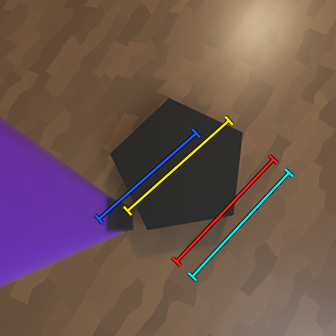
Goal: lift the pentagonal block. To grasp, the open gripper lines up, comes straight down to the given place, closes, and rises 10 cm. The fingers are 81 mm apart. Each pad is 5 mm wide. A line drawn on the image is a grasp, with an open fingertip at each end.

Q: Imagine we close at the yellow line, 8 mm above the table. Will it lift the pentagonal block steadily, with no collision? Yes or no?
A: Yes
